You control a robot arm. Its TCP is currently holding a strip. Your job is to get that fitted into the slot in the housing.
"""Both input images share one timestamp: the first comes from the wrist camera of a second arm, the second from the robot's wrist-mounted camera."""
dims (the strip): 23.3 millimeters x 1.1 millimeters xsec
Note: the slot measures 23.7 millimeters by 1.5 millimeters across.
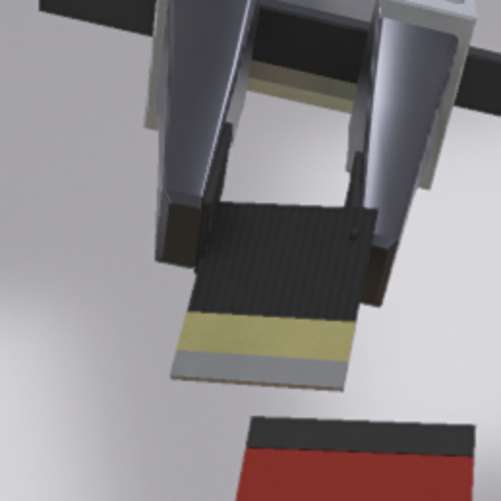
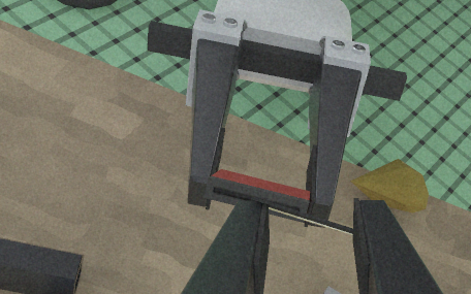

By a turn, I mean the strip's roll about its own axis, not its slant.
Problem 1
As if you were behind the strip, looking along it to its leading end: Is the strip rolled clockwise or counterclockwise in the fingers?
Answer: Clockwise
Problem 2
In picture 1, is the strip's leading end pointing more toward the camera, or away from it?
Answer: Toward
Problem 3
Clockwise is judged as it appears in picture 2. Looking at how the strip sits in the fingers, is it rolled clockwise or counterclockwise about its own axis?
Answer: Clockwise
